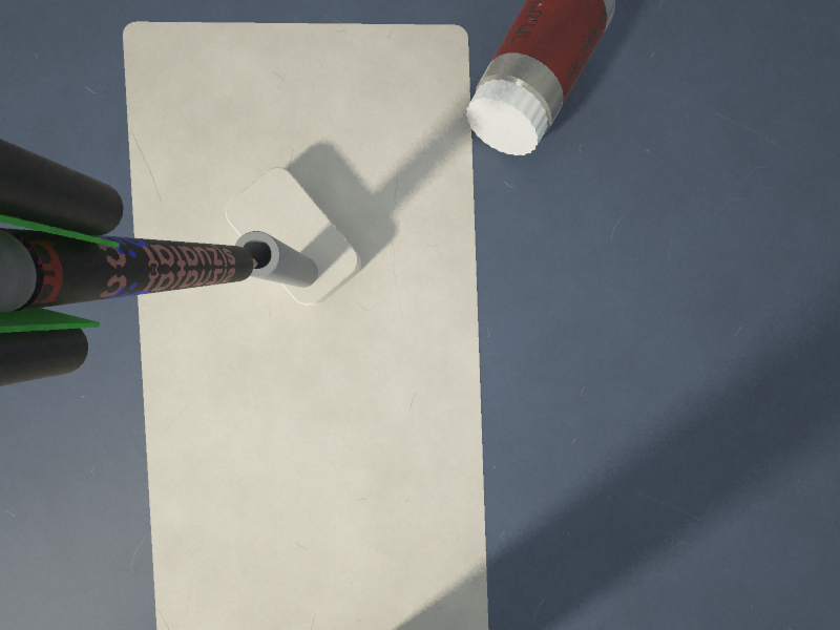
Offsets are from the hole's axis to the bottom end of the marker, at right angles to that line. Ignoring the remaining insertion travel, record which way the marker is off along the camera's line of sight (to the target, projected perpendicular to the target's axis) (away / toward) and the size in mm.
Toward, 8.3 mm
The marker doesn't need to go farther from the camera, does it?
Yes, it does.
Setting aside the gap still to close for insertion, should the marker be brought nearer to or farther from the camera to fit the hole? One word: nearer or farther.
farther
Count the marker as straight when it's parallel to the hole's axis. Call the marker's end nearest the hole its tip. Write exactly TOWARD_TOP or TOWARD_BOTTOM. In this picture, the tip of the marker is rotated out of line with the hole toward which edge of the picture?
TOWARD_TOP
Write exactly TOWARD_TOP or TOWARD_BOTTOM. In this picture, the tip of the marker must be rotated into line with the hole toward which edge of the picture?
TOWARD_BOTTOM
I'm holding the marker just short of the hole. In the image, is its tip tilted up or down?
Up
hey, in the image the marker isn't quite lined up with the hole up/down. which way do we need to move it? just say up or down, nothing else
up
